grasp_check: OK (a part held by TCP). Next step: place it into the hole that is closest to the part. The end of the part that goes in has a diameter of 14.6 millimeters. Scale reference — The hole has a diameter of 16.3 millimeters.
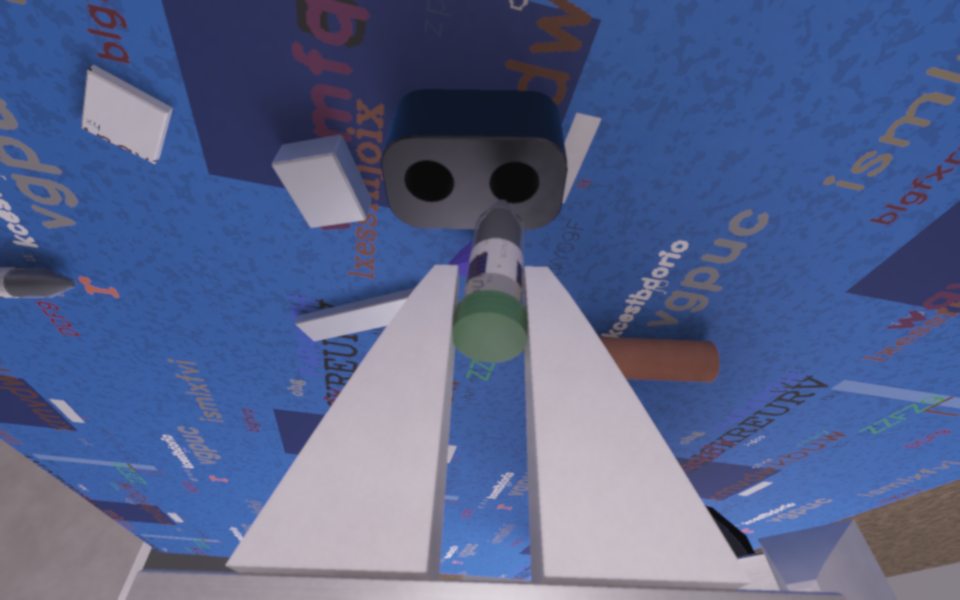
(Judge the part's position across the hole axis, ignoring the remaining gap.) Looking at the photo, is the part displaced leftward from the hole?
Yes

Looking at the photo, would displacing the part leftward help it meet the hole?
No

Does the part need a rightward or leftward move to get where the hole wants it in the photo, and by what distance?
Rightward, 4.0 mm

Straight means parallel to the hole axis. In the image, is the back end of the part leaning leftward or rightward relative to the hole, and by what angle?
Leftward, 3°

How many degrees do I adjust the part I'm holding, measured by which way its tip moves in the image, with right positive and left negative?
-3°

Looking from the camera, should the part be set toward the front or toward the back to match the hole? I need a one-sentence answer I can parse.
It should be set toward the front.

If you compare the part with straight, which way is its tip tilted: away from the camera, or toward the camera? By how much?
Away from the camera, 6 degrees
